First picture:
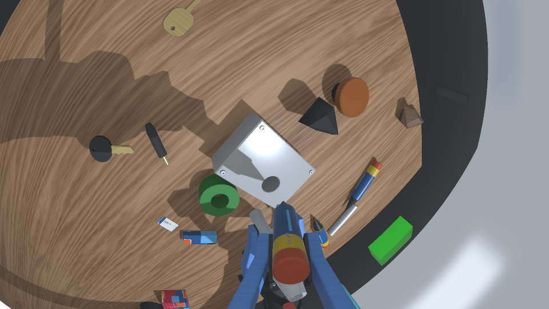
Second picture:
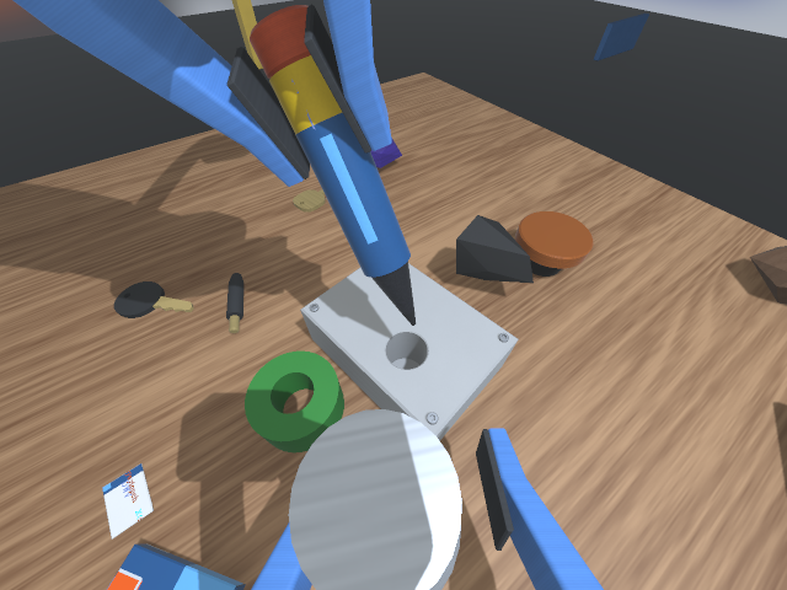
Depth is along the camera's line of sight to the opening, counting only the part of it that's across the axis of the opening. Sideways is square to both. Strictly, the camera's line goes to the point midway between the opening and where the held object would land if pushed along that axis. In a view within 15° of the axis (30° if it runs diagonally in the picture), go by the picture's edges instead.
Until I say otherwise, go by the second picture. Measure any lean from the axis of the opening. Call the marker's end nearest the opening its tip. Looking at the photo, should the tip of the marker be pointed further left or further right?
It should be pointed further left.

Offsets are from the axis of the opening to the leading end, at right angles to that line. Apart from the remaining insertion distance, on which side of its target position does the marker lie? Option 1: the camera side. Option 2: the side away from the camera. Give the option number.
1

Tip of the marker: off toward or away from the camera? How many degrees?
Toward, 19°

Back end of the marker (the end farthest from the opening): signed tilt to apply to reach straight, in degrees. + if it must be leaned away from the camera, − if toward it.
-19°

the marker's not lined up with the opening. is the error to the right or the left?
to the right

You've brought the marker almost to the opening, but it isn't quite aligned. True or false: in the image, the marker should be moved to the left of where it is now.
True

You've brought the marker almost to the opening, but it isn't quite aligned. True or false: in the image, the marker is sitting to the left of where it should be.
False
